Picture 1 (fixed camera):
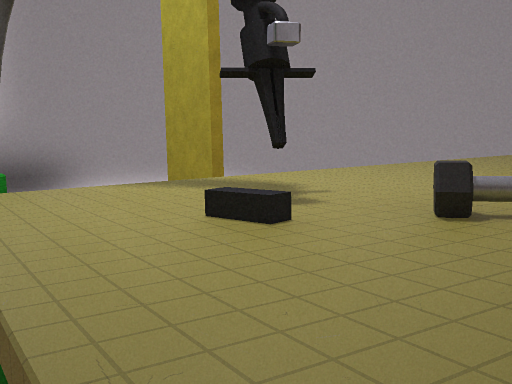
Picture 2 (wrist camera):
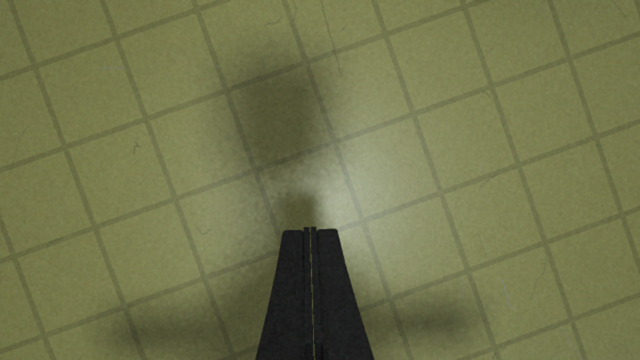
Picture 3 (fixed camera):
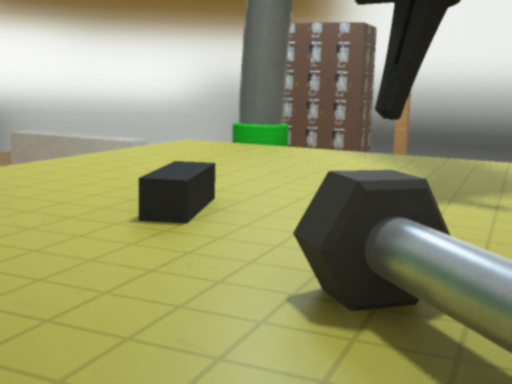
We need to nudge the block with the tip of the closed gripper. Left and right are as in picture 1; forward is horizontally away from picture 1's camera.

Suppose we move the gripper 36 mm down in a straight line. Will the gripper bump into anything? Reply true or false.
false
